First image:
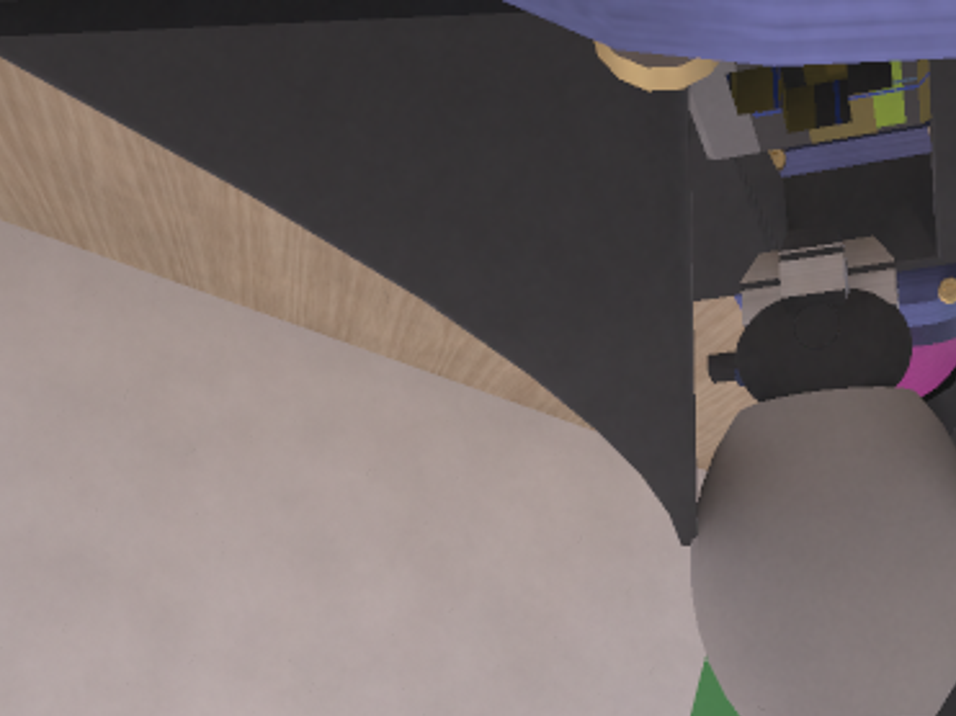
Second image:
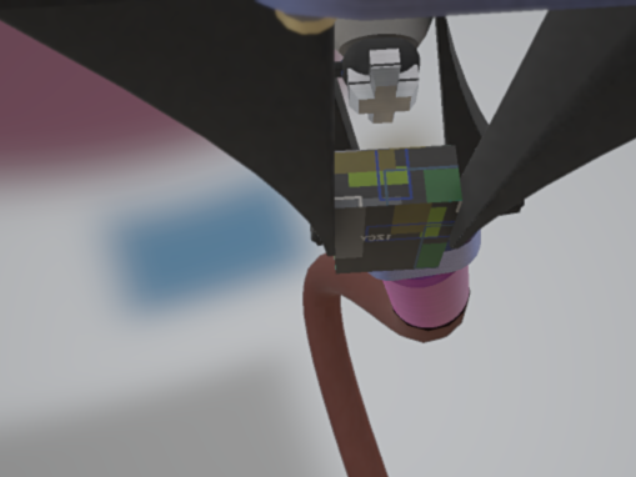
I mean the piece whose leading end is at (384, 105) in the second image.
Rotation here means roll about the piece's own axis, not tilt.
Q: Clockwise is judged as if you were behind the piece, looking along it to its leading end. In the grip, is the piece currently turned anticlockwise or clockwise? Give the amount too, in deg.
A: anticlockwise, 12 degrees
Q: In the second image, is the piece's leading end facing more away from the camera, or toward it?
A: toward
